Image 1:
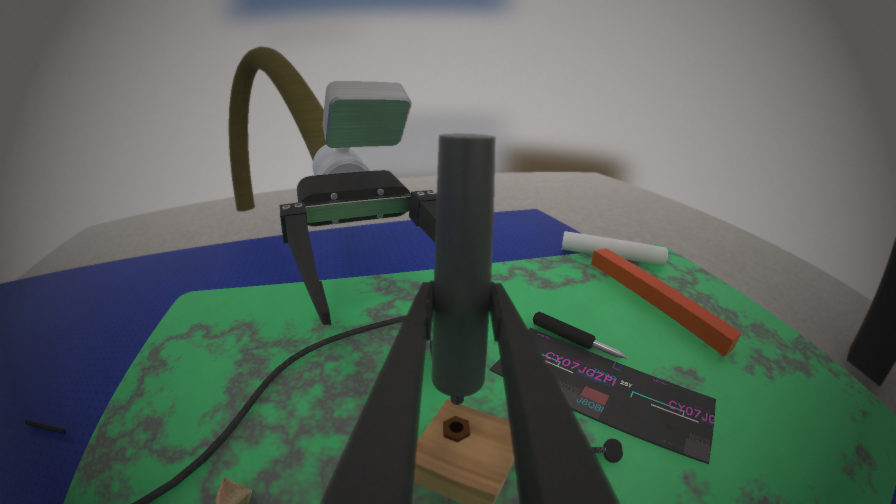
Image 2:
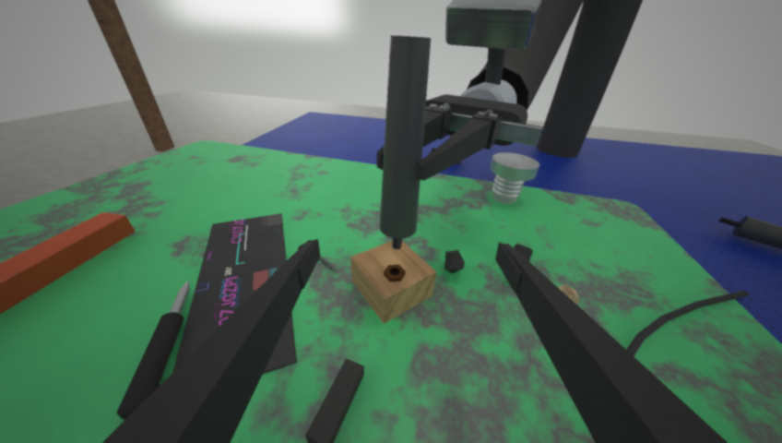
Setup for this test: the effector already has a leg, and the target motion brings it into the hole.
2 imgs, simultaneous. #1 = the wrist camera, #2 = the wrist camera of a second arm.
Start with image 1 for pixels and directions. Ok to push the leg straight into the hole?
Yes. It's lined up and straight, so guide it straight in.
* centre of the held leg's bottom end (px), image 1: [457, 400]
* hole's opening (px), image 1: [456, 427]
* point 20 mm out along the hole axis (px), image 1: [457, 401]
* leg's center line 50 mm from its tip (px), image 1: [461, 305]
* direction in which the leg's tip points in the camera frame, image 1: [-0.01, 0.91, 0.41]
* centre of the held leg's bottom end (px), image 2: [396, 246]
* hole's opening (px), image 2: [394, 271]
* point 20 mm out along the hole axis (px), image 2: [396, 247]
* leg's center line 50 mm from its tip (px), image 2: [401, 170]
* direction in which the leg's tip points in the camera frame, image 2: [-0.05, 0.83, 0.55]
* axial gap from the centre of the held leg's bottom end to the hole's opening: 20.7 mm
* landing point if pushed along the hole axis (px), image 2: [395, 271]
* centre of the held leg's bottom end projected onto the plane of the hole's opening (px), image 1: [455, 427]
